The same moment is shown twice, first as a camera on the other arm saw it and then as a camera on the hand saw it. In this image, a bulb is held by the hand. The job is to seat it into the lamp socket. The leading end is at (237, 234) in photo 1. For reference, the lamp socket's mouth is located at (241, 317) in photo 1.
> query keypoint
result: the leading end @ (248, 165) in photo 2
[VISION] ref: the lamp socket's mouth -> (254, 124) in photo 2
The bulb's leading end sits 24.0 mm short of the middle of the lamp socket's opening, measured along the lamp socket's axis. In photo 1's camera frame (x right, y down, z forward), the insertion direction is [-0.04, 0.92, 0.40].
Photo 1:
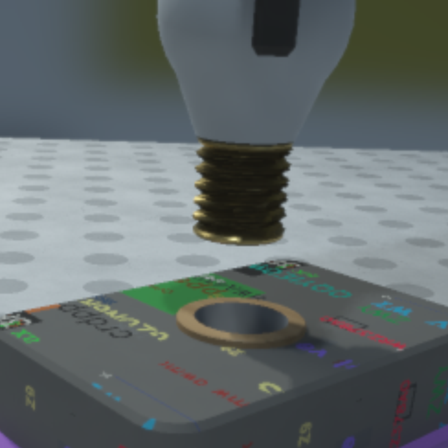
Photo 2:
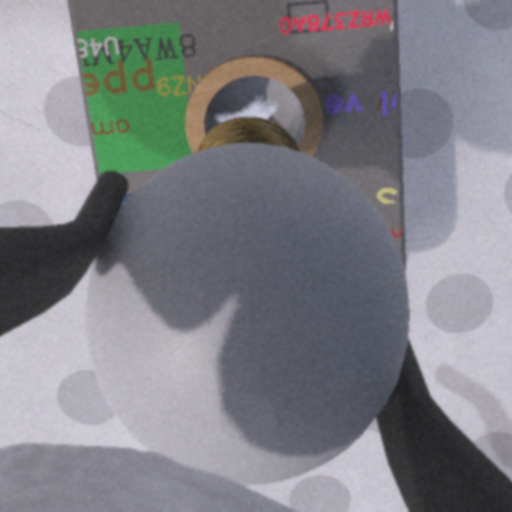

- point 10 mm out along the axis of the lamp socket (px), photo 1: (243, 283)
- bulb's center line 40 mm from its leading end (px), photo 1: (249, 79)
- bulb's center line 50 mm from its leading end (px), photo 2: (248, 281)
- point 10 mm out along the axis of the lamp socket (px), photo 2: (254, 136)
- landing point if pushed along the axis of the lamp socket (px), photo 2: (248, 133)
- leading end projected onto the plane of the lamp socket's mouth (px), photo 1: (230, 317)
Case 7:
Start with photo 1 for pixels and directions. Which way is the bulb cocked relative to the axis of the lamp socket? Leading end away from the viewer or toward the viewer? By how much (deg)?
away, 1°
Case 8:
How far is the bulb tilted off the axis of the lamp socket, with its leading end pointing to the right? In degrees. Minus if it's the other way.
0
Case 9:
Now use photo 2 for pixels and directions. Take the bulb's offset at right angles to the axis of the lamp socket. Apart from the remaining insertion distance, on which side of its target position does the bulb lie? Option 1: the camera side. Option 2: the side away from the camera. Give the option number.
2
